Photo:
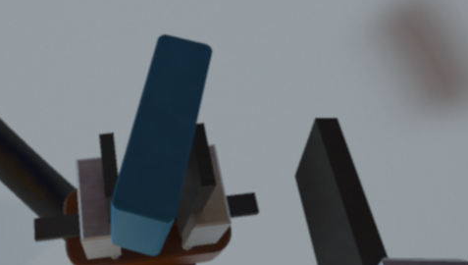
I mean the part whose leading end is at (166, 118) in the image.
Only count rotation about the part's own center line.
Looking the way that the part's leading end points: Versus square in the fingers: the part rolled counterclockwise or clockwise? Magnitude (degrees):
Counterclockwise, 22°
